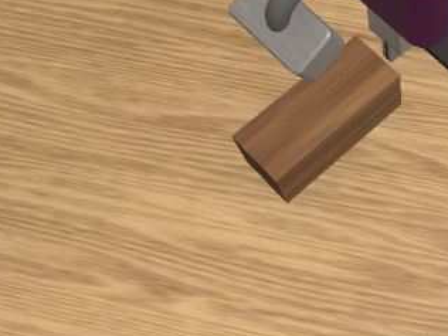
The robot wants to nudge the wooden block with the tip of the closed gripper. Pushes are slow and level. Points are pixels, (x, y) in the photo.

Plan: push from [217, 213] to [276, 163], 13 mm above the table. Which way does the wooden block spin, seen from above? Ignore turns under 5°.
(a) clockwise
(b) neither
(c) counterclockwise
b
